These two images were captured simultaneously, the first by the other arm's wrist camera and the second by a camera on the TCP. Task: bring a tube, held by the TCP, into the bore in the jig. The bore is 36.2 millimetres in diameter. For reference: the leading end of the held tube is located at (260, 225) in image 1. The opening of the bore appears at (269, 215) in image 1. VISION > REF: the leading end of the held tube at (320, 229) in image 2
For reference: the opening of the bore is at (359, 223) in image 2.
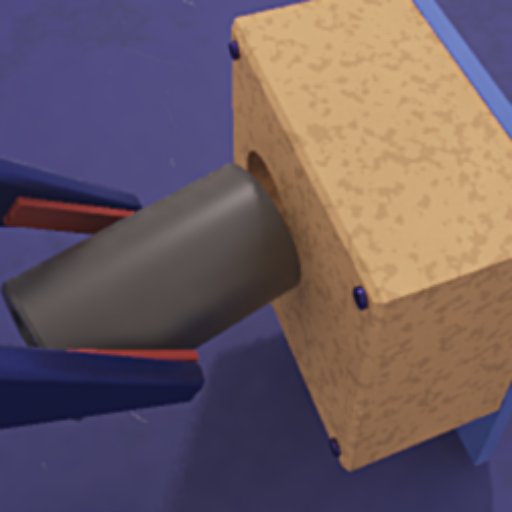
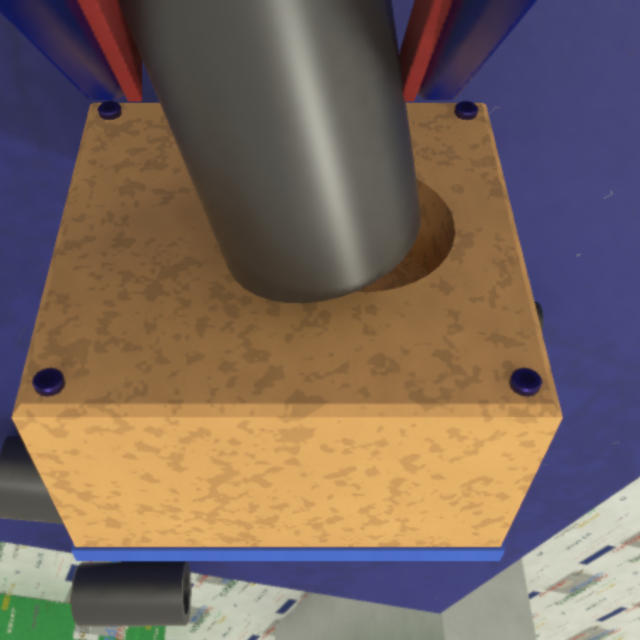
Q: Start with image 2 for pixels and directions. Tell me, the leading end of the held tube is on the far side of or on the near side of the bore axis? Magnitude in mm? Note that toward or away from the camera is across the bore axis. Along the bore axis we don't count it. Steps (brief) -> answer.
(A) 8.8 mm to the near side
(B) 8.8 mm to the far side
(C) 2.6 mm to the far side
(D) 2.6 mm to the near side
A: Image 2: tip at (320, 229), bore at (359, 223)
Image 1: tip at (260, 225), bore at (269, 215)
Let g be the gap along the axis, d the offset away from image 2's camera, and s the offset to the right in image 2
s ≈ -7.1 mm
In image 2 it looks -1.6 mm out along the axis: 0.76 g + 0.65 d + 0.02 s = -1.6
In image 1 it looks 3.0 mm out along the axis: 0.97 g + 0.19 d + 0.11 s = 3.0
Solving: g = 5.6 mm, d = -8.8 mm
Answer: A
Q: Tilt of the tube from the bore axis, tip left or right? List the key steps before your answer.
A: Tip at (320, 229)
30 mm back along its center line: (278, 75)
If it were straight, that would be at (326, 72)
The difference has a component of 48.2 px left
At about 6.73 px/mm, that's 48.2 / 6.73 = 7.2 mm
Its back end leans asin(7.2 / 30) = 14° that way, so its tip points right
Answer: Right
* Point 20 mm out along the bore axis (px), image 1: (197, 237)
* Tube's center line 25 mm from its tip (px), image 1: (174, 275)
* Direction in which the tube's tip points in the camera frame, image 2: [0.24, 0.58, 0.78]
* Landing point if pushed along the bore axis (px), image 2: (319, 253)
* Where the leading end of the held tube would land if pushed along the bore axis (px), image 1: (280, 219)
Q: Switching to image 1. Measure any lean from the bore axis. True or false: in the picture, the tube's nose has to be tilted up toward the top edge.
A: False
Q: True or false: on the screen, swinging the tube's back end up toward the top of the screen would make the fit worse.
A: False
